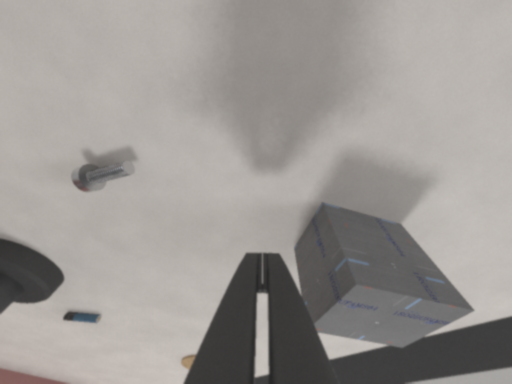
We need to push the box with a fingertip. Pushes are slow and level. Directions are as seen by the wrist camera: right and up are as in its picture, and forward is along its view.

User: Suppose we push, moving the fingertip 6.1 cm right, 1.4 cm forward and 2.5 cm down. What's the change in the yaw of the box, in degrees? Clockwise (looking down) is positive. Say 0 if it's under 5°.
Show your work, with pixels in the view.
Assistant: The push goes from (262, 254) to (353, 285).
In the view, it goes mostly right.
The center of mass is at (359, 270). Projected to the push's height, it's at (368, 289).
The push's line passes through the center of mass.
Pushing right, through the center of mass, slides it with almost no turn.
Answer: 0

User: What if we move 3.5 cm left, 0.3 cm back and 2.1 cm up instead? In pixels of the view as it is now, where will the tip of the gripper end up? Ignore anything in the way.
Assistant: (201, 219)

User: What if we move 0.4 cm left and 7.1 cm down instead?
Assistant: (256, 374)
